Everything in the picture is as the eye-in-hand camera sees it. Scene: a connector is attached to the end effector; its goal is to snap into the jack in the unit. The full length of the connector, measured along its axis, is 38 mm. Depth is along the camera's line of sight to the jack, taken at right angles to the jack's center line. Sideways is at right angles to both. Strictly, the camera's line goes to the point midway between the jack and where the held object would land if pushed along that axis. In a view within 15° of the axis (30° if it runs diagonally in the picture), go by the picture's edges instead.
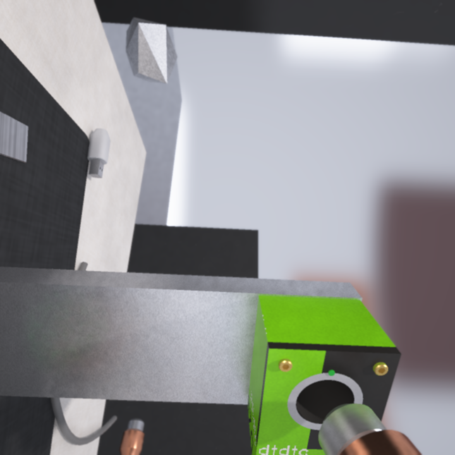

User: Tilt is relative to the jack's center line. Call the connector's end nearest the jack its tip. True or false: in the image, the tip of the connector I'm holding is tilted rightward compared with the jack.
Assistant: False
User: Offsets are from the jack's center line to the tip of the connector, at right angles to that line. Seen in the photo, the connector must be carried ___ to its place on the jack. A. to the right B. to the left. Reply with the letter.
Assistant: B
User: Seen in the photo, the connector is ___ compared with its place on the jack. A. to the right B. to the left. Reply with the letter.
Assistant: A
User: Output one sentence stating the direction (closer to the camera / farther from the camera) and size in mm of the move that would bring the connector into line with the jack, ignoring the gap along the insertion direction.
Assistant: Move it 1.5 mm closer to the camera.
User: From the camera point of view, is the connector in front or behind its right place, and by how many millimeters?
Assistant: Behind, 1.5 mm
